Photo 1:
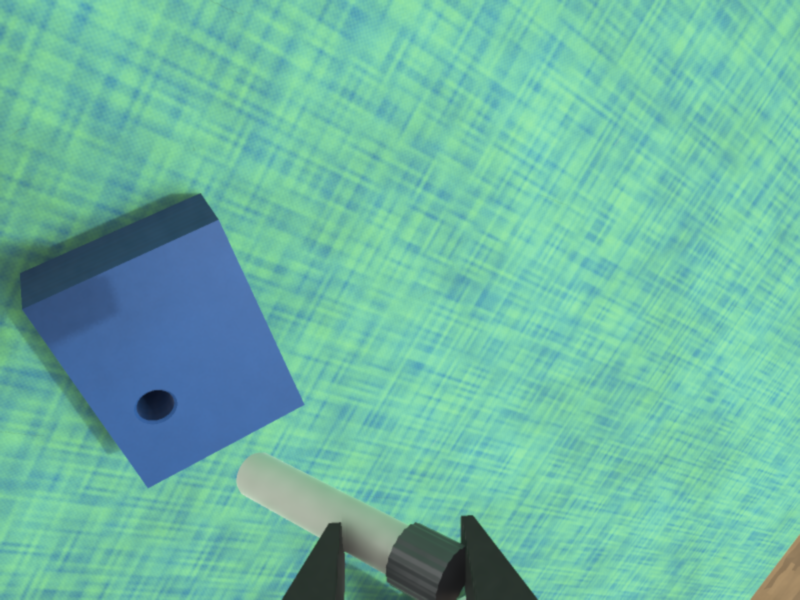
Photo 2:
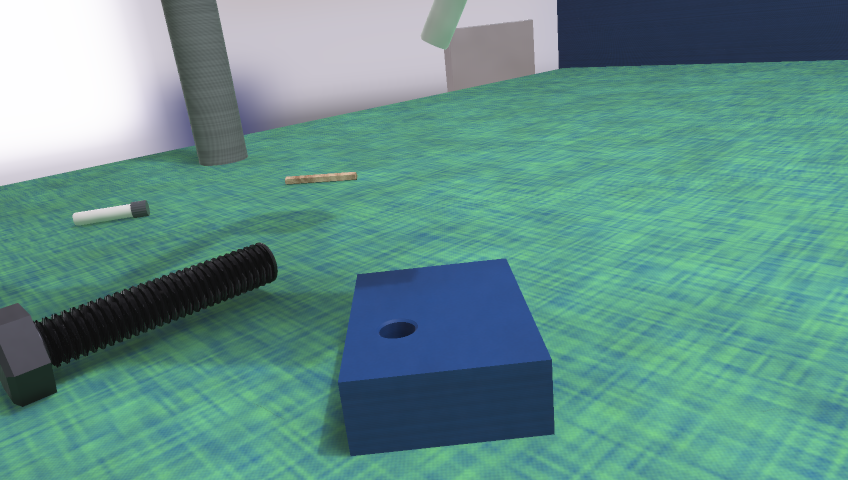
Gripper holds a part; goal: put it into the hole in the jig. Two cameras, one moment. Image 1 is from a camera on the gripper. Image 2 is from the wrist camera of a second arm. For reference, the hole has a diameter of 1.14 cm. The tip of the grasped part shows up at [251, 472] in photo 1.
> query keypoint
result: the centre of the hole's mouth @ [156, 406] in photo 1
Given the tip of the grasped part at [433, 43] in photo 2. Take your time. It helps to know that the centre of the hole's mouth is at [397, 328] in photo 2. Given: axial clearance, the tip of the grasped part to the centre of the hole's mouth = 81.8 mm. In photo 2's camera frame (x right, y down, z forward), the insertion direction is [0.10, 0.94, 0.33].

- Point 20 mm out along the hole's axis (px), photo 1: [167, 444]
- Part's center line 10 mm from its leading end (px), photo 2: [445, 12]
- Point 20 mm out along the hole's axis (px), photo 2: [389, 268]
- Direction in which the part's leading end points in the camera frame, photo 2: [-0.38, 0.84, 0.38]
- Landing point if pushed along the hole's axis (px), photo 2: [455, 282]
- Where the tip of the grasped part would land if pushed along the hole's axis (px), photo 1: [176, 300]

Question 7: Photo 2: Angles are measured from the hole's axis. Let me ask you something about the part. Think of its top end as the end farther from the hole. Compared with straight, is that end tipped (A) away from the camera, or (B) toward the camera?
B

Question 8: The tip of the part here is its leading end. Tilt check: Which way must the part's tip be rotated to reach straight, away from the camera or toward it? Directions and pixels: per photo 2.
The tip must be rotated 6.3° toward the camera.

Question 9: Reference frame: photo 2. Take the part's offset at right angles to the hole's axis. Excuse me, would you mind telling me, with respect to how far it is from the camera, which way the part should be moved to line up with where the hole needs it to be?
Nearer the camera

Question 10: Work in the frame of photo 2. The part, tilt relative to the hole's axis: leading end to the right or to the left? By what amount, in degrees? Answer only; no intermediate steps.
Left, 27.9 degrees

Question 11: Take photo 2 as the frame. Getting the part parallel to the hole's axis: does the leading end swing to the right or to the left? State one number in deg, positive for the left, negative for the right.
-27.9

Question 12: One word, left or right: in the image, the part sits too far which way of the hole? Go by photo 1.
right
